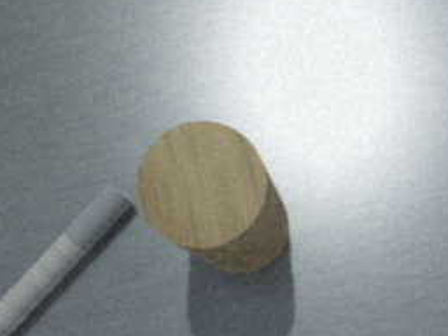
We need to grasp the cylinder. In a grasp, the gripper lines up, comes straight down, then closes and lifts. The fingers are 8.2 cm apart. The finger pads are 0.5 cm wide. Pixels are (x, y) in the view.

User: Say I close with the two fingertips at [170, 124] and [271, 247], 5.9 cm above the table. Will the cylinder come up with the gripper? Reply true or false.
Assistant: true
